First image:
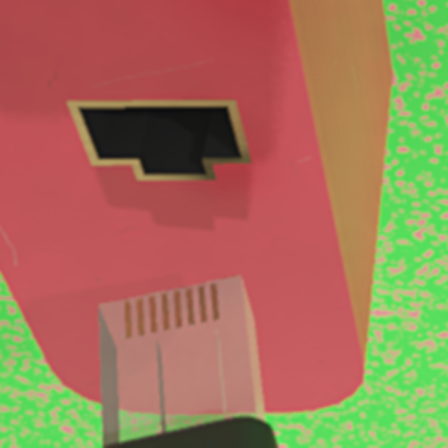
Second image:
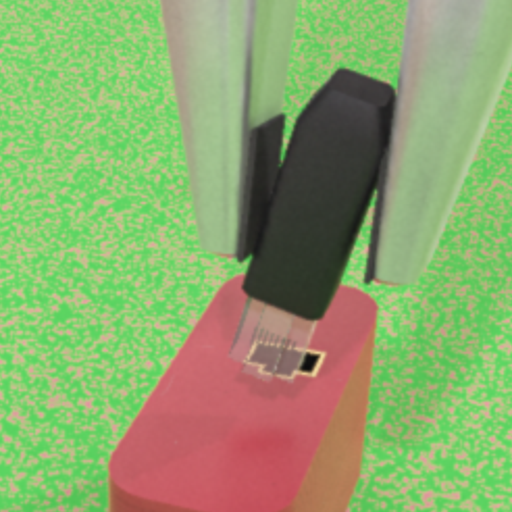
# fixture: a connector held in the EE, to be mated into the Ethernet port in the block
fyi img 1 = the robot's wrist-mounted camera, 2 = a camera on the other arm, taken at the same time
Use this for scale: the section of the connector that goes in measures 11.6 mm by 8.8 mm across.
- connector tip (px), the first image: [178, 309]
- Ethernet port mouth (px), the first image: [161, 132]
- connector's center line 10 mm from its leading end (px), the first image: [185, 415]
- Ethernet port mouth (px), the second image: [284, 358]
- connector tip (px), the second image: [264, 361]
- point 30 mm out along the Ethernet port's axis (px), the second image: [294, 207]
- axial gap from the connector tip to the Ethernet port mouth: 7.7 mm
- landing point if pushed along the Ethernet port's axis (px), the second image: [262, 399]
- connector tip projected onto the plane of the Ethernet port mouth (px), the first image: [193, 232]
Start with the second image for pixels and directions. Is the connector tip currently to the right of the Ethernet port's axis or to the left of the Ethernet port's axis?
left
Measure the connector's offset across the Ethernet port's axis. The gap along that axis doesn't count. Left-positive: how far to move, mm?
-3.5 mm
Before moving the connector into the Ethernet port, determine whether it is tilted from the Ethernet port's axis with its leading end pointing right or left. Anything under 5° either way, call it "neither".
left
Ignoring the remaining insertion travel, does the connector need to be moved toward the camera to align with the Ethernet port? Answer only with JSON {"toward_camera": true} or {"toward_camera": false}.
{"toward_camera": false}
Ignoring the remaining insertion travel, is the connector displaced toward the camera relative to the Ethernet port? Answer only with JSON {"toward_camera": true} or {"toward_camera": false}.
{"toward_camera": true}
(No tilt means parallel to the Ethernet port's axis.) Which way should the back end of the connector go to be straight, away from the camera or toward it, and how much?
Away from the camera, 2 degrees.
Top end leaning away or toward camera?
toward
